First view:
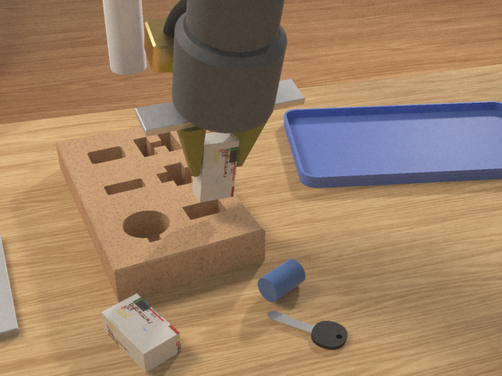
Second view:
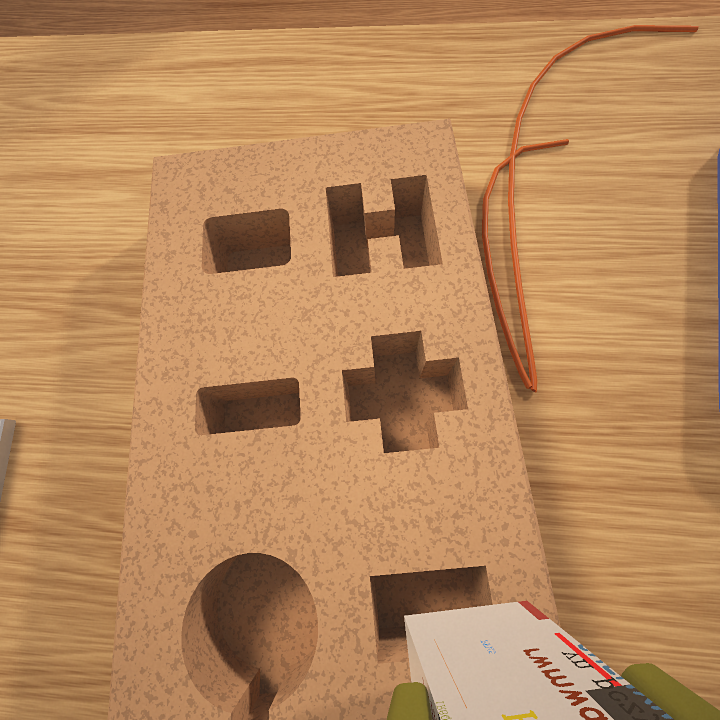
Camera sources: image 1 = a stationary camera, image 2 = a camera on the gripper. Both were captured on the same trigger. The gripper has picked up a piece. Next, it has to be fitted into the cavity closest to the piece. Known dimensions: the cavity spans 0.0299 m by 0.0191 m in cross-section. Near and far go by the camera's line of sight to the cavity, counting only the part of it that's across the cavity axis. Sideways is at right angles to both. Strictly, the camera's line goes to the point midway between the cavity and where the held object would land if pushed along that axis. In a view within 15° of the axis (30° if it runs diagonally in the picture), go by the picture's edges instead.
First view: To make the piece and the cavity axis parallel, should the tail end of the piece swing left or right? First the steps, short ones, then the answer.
Tip at (212, 193)
30 mm back along its center line: (215, 160)
If it were straight, that would be at (211, 159)
The difference has a component of 4.2 px right
At about 1.36 px/mm, that's 4.2 / 1.36 = 3.1 mm
Its tail end leans asin(3.1 / 30) = 6° that way, so its tip points left
Answer: left

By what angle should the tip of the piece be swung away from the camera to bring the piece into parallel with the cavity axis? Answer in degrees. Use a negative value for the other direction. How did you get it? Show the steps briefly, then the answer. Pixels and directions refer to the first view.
If it were straight, the piece would be seen about 57° from end-on
It's seen about 56° from end-on
Its tail end leans 57 - 56 = 1° closer to the camera, so its tip points farther from the camera
Answer: -1

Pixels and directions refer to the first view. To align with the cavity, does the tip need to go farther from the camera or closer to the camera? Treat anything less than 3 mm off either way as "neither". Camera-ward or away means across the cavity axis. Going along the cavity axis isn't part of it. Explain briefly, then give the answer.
The first view: tip at (212, 193), cavity at (204, 208)
The second view: tip at (472, 651), cavity at (433, 613)
Let g be the gap along the axis, d the offset away from the first view's camera, and s the offset to the right in the first view
s ≈ 6.8 mm
In the first view it looks 11.1 mm out along the axis: 0.83 g + 0.56 d = 11.1
In the second view it looks 8.5 mm out along the axis: 0.31 g - 0.79 d + 0.53 s = 8.5
Solving: g = 13.9 mm, d = -0.8 mm
Answer: neither

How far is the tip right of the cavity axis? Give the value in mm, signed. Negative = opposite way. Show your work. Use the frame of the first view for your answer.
Tip at (212, 193), cavity at (204, 208)
Gap along the axis ≈ 13.9 mm
Pushed straight in, it lands at (213, 209)
Its miss has a component of 8.8 px right
Scale that way ≈ 1.3 px/mm
Offset = 8.8 / 1.3 = 6.8 mm
Answer: +6.8

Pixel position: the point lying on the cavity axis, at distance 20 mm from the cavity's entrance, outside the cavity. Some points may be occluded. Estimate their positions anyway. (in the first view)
(203, 187)

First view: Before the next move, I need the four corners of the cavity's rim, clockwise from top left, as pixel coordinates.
(181, 207), (217, 198), (227, 210), (190, 220)

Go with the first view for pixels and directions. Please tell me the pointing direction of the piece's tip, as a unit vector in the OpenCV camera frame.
[-0.10, 0.84, 0.54]

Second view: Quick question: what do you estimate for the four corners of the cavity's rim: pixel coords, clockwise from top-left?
(369, 576), (485, 565), (501, 653), (377, 663)

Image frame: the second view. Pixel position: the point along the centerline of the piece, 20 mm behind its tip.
(512, 714)

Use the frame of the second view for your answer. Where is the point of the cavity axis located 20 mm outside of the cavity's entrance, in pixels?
(445, 649)

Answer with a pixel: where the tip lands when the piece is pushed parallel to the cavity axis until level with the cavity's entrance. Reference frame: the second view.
(459, 625)

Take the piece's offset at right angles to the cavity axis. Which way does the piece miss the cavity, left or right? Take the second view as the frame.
right

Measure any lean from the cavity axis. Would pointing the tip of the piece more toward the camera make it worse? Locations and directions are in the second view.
Yes

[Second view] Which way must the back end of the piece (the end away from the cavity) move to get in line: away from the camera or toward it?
Toward it
